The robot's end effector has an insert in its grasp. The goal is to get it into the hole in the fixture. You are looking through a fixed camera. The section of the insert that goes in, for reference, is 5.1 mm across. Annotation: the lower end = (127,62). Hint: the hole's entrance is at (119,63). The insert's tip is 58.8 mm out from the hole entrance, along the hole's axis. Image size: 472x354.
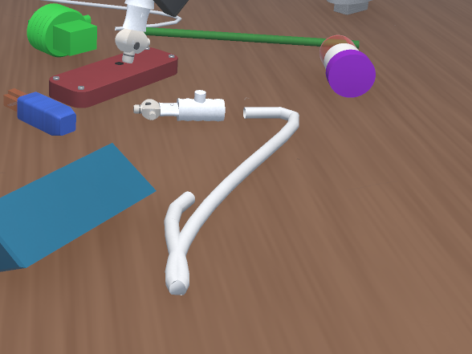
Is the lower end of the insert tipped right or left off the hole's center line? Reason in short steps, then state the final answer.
Lower end at (127,62)
20 mm back along its center line: (136,18)
If it were straight, that would be at (128,19)
The difference has a component of 8.1 px right
At about 2.27 px/mm, that's 8.1 / 2.27 = 3.6 mm
Its back end leans asin(3.6 / 20) = 10° that way, so its lower end points left
=> Left
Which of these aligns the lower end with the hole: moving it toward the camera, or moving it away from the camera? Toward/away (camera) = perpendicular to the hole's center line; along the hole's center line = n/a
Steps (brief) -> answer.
Lower end at (127,62), hole at (119,63)
Gap along the axis ≈ 58.8 mm
Pushed straight in, it lands at (123,179)
Its miss has a component of 113.3 px toward the camera
Scale that way ≈ 0.71 px/mm
Offset = 113.3 / 0.71 = 159.6 mm
=> Away
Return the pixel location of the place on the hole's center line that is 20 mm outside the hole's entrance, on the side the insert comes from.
(120,34)
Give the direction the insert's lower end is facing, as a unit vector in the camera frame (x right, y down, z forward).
[-0.21, 0.97, 0.10]
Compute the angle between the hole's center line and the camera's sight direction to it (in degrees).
70
